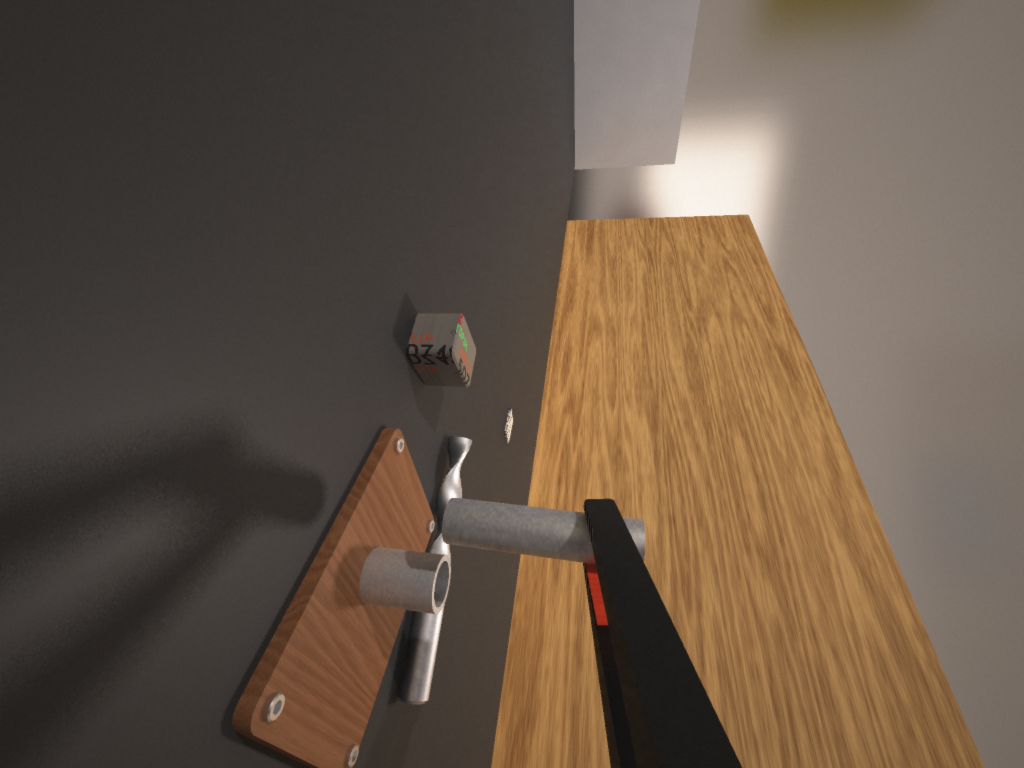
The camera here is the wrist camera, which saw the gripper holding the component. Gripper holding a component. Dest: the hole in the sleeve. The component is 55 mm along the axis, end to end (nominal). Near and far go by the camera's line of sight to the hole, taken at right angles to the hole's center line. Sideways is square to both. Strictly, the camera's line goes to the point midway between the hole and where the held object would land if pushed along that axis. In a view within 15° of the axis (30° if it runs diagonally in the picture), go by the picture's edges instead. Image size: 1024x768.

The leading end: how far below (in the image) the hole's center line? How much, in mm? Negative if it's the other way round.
-18.3
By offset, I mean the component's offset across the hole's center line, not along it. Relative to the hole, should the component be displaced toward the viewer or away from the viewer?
Away from the viewer
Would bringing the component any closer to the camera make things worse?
Yes
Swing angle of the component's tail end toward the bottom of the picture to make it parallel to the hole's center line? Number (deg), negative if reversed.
-1.4
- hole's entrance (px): (441, 583)
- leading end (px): (449, 520)
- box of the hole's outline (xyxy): [434, 560, 449, 607]
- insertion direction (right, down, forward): [-0.98, -0.04, 0.19]
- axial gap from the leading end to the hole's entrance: 4.5 mm
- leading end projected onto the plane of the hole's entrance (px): (435, 518)
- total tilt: 1.4°
